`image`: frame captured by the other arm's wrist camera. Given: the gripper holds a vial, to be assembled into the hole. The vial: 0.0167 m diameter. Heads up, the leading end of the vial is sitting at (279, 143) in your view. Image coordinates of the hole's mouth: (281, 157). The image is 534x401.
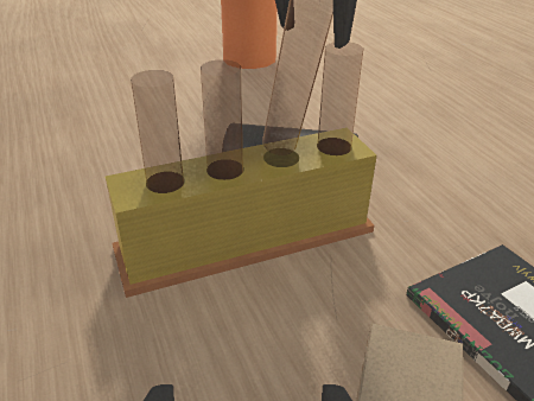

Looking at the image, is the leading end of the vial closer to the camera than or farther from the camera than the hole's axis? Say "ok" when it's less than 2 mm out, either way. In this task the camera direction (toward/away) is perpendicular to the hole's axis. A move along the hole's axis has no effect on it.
farther

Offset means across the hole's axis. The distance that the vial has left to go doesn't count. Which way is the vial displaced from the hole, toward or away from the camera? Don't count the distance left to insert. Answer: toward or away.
away

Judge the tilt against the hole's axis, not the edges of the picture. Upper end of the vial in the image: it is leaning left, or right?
right

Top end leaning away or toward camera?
toward

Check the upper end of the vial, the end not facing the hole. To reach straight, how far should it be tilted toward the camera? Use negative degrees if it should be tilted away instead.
-20°
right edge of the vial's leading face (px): (294, 144)
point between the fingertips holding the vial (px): (313, 36)
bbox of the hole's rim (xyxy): [263, 148, 299, 167]
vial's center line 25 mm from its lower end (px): (288, 106)
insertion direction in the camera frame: [0.01, 0.80, 0.60]
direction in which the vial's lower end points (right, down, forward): [-0.10, 0.54, 0.84]
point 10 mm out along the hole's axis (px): (281, 139)
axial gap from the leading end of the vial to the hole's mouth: 4.9 mm
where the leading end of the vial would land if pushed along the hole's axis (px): (279, 151)
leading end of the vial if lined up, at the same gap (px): (281, 148)
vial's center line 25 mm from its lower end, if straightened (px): (280, 95)
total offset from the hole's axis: 5.5 mm
